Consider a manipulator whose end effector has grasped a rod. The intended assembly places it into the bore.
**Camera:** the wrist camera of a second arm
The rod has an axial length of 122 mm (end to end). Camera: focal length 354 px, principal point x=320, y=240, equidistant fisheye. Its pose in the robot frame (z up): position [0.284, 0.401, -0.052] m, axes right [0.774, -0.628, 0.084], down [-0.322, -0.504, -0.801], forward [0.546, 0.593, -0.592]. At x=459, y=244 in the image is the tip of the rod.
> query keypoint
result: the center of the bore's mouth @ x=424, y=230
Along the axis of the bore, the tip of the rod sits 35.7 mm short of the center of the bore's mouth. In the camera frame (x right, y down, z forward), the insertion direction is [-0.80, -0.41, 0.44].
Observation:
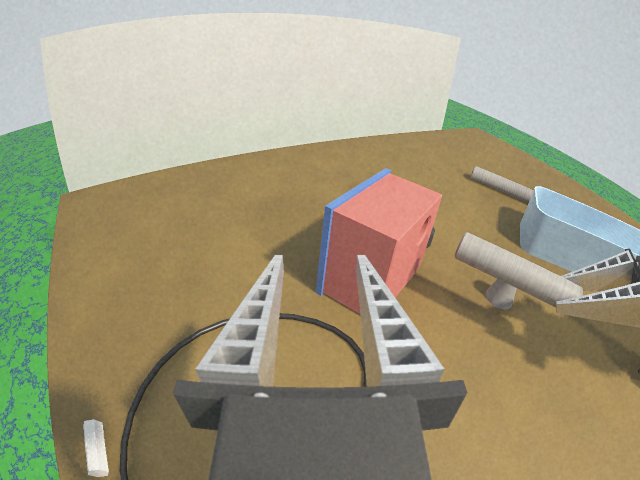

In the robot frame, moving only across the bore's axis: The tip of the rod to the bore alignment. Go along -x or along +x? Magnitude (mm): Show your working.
Move toward the bottom of the picture ≈ 2.1 mm, along [-0.51, -0.13, -0.85]
Move to the far side ≈ -0.8 mm, along [0.82, 0.21, -0.53]
x: 2.1 × -0.51 + -0.8 × 0.82 = -1.7 mm
So: 1.7 mm -x

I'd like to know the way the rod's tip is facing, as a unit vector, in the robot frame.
[-0.26, 0.97, 0.00]

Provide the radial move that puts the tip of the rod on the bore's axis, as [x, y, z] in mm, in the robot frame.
[-1.7, -0.4, -1.3]

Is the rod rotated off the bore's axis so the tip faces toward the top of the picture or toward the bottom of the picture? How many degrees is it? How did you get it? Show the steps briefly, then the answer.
Tip at x=459, y=244
50 mm back along its center line: x=508, y=267
If it were straight, that would be at x=508, y=268
The difference has a component of 0.4 px toward the top of the picture
At about 1.13 px/mm, that's 0.4 / 1.13 = 0.4 mm
Its back end leans asin(0.4 / 50) = 0° that way
So: 0 degrees

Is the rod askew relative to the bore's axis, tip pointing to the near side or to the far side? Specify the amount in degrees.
1 degree to the near side

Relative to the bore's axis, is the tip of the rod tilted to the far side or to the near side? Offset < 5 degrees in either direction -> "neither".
neither

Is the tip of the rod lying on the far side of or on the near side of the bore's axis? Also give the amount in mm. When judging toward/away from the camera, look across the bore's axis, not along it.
Hard to tell from this view: probably between 5.0 mm to the near side and 14.0 mm to the far side. I'd look again from closer, or from another side.

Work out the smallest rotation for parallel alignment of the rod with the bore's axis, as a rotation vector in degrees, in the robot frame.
[0, 0, -1]
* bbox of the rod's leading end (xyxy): [454, 233, 464, 255]
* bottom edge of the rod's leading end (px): x=454, y=256
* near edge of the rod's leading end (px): x=458, y=244
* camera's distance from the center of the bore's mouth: 33.3 cm
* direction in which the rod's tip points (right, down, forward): [-0.81, -0.40, 0.43]
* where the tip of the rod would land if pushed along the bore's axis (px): x=425, y=228
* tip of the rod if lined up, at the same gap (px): x=458, y=246
